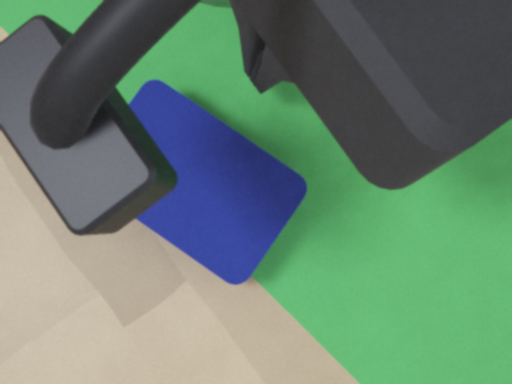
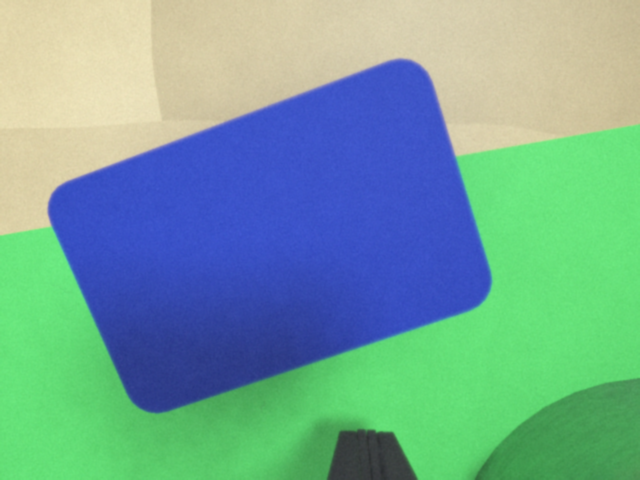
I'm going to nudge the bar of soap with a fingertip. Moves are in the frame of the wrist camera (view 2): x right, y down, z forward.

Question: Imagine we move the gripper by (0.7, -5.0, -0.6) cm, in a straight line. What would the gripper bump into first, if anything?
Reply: The bar of soap
